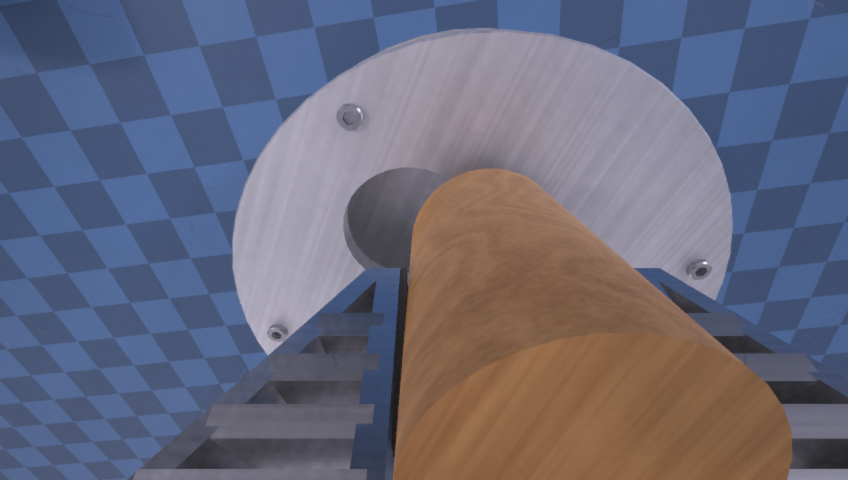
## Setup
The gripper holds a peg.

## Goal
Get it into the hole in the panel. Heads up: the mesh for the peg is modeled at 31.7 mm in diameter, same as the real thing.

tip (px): [486, 242]
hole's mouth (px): [409, 231]
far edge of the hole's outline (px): [417, 284]
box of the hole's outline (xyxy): [343, 167, 475, 285]
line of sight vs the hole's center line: 28 degrees
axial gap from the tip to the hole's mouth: 10.1 mm
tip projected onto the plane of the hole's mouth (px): [480, 221]
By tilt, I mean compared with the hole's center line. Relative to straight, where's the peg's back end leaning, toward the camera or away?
It's leaning toward the camera.
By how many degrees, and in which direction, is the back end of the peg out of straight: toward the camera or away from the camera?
8°, toward the camera
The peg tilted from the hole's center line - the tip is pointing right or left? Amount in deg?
left, 1 degree
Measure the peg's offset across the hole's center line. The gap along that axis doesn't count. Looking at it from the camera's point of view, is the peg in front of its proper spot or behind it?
front
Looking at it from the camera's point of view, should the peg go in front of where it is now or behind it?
behind
